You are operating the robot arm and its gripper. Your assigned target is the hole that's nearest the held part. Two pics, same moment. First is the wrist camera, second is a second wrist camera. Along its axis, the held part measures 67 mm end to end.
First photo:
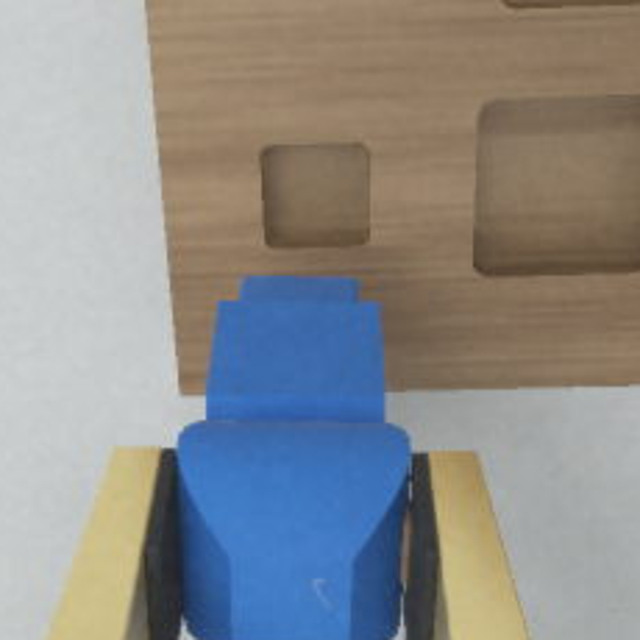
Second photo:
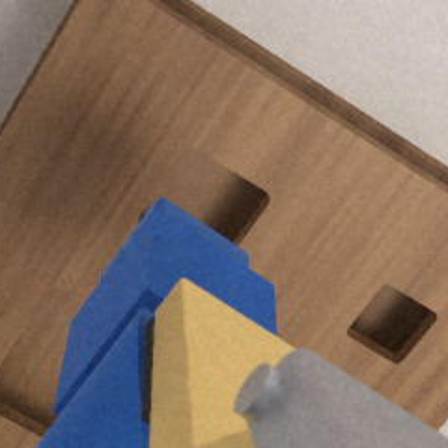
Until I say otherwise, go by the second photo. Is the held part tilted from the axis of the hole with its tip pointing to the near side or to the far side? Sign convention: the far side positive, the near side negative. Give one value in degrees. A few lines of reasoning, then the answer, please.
If it were straight, the held part would be seen about 25° from end-on
It's seen about 24° from end-on
Its tail end leans 25 - 24 = 1° to the near side, so its tip points to the far side
Answer: 1

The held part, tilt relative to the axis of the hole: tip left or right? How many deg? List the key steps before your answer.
Tip at (174, 266)
10 mm back along its center line: (172, 294)
If it were straight, that would be at (173, 295)
The difference has a component of 1.1 px left
At about 6.88 px/mm, that's 1.1 / 6.88 = 0.2 mm
Its tail end leans asin(0.2 / 10) = 1° that way, so its tip points right
Answer: 1 deg right

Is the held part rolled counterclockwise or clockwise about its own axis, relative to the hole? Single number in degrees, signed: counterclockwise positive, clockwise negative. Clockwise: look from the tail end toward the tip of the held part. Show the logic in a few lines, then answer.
Across its tip, its midline runs from (130, 237) to (217, 294)
Matched to the hole, that would run from (129, 239) to (218, 292)
So it's rolled about 2° clockwise
Answer: -2

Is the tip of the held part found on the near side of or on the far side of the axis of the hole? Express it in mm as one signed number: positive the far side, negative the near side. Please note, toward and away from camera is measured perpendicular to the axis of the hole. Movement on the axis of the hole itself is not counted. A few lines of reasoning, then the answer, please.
The second photo: tip at (174, 266), hole at (203, 210)
The first photo: tip at (299, 327), hole at (316, 196)
Let g be the gap along the axis, d the offset away from the second photo's camera, and s the offset to the right in the second photo
s ≈ -4.5 mm
In the second photo it looks 8.2 mm out along the axis: 0.39 g + 0.92 d + 0.02 s = 8.2
In the first photo it looks 18.6 mm out along the axis: 0.34 g - 0.53 d - 0.78 s = 18.6
Solving: g = 35.2 mm, d = -5.9 mm
Answer: -5.9

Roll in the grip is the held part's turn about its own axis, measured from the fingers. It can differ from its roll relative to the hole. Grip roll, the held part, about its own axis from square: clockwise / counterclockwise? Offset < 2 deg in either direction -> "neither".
neither

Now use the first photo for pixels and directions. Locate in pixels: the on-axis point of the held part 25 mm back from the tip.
(296, 411)

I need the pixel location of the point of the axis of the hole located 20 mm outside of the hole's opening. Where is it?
(315, 243)

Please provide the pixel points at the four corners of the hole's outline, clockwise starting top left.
(259, 145), (369, 142), (370, 246), (264, 249)

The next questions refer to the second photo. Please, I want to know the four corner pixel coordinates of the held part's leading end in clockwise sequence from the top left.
(160, 195), (249, 254), (187, 332), (100, 277)

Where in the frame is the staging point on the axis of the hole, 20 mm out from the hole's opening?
(203, 259)

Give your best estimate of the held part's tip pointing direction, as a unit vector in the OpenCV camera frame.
[0.06, -0.53, 0.85]

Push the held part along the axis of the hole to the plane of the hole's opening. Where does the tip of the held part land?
(177, 179)

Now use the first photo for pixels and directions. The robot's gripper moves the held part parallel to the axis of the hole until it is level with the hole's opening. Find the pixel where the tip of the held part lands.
(302, 237)

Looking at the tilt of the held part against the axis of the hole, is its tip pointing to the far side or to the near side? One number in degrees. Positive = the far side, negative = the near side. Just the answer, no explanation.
-1

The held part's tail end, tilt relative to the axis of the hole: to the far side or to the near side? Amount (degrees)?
1 deg to the far side

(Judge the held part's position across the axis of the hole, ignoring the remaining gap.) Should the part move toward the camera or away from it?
toward

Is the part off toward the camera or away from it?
away
